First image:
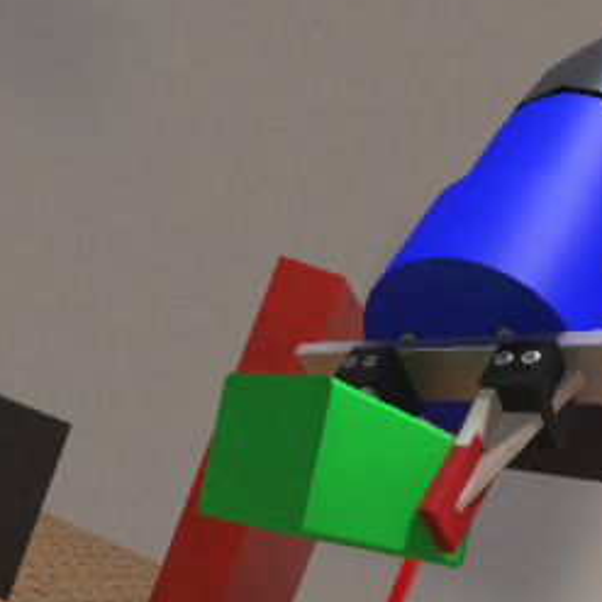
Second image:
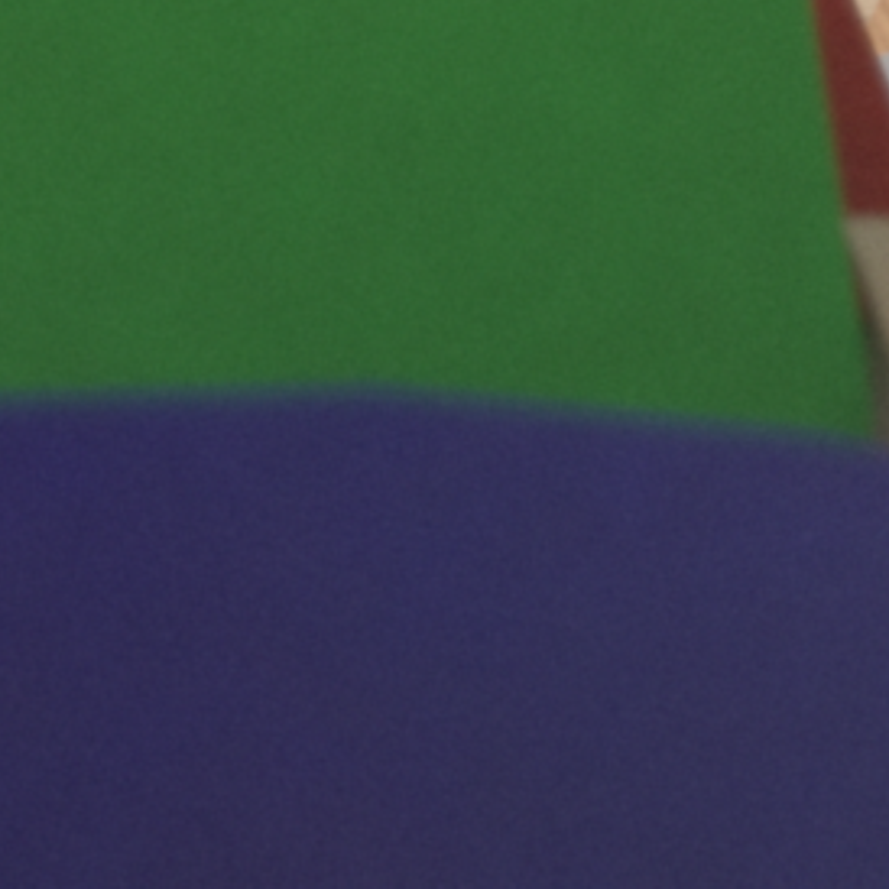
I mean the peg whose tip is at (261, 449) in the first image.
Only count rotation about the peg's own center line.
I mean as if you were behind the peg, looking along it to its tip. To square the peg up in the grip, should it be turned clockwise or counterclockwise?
Clockwise
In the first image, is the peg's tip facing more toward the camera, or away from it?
Toward
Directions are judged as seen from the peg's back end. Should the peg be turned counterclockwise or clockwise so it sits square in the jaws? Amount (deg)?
Clockwise, 2.0°
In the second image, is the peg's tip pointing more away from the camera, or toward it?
Away
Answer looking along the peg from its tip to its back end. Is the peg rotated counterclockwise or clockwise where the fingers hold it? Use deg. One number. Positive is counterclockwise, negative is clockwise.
-2.0
